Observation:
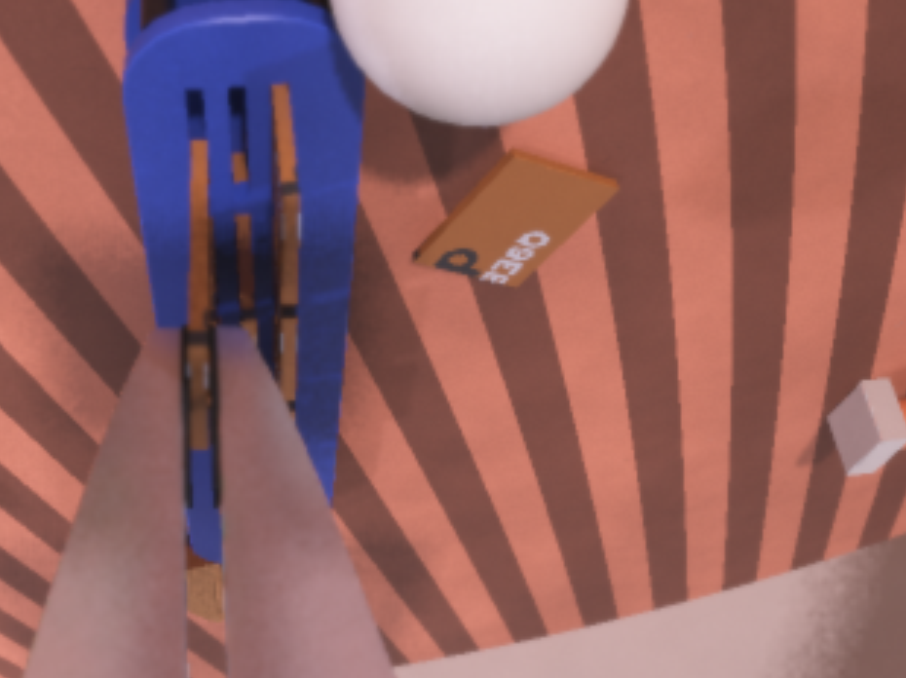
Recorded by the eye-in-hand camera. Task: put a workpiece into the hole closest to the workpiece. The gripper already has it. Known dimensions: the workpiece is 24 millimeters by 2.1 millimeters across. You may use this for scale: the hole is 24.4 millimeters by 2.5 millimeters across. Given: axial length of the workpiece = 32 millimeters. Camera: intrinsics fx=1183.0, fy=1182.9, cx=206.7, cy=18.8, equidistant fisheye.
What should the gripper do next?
Twist the workpiece 2° counterclockwise, as seen from its tail end. Then slide it straight in.
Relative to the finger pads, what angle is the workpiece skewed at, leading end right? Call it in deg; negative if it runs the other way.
2
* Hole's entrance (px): [198, 149]
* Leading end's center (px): [200, 200]
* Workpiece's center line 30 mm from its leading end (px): [199, 388]
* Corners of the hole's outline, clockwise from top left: [184, 89], [203, 88], [211, 202], [194, 203]
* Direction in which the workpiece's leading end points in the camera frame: [0.00, -0.65, 0.76]
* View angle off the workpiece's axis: 49°
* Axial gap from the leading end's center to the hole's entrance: 9.2 mm
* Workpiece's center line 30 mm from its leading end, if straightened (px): [207, 392]
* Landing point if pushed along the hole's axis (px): [198, 149]
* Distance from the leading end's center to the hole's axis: 0.1 mm
